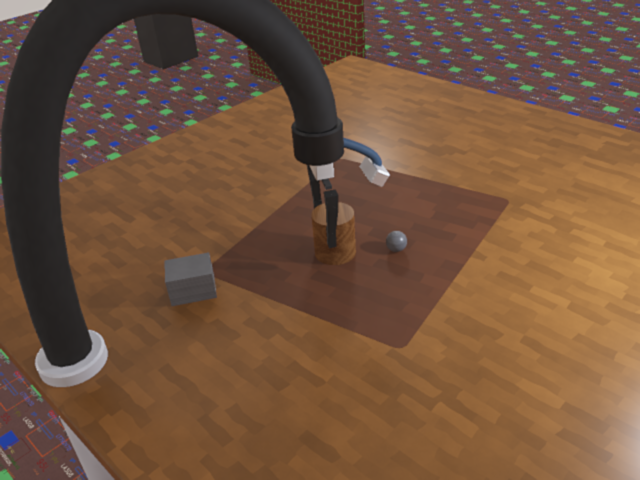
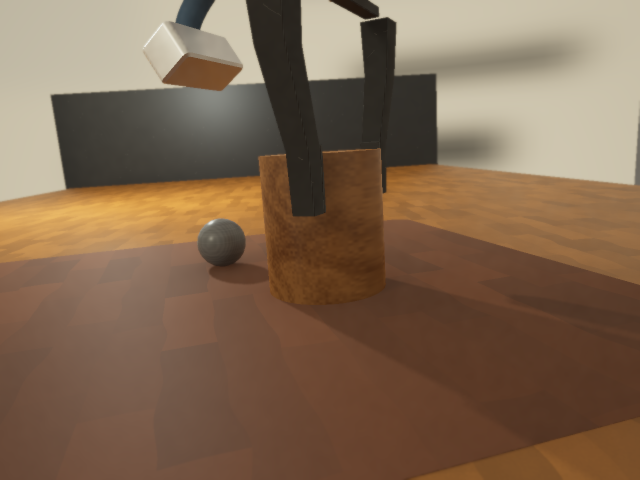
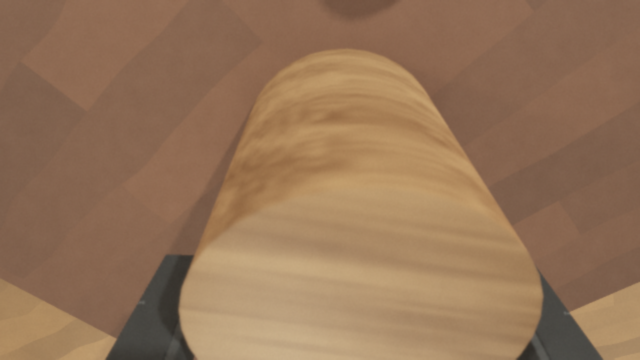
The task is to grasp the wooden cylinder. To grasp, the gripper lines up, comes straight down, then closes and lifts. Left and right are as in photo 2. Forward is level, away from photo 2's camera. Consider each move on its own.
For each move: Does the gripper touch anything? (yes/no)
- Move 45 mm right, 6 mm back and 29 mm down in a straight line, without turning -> no
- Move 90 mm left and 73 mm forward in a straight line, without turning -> yes
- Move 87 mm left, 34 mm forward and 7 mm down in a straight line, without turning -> no
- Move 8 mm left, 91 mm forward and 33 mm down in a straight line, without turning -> yes
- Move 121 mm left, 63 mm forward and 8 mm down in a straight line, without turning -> no
